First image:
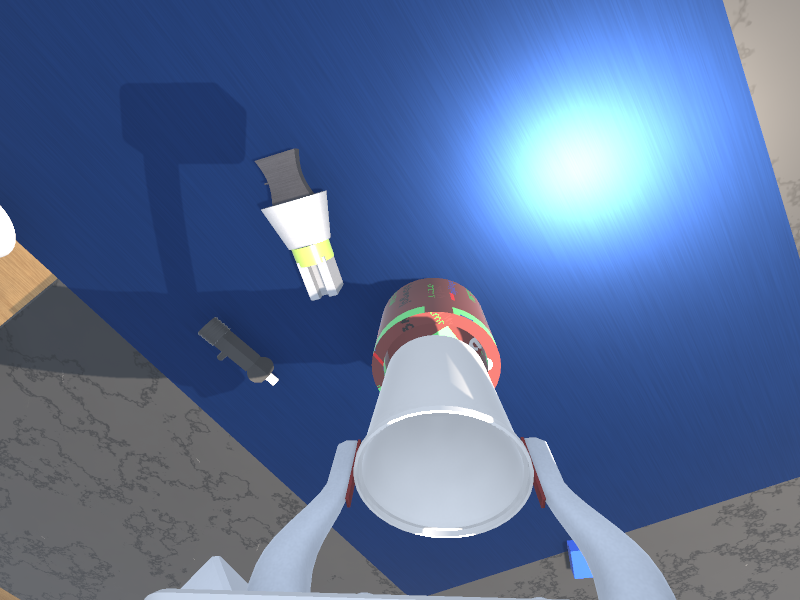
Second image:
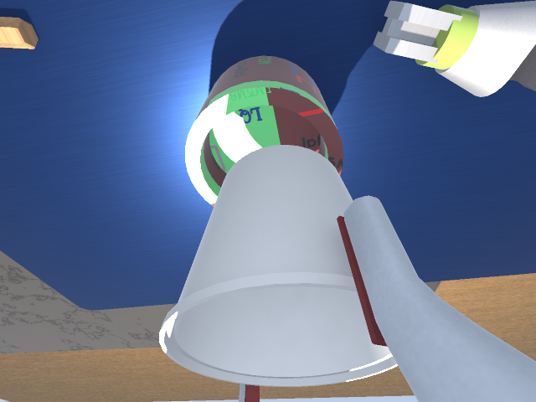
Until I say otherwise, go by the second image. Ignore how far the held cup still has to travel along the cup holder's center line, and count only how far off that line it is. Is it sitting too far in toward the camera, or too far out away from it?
Too far out away from it
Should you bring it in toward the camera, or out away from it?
In toward the camera
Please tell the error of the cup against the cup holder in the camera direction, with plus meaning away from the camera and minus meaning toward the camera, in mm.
+2.5 mm
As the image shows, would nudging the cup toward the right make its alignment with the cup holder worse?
Yes
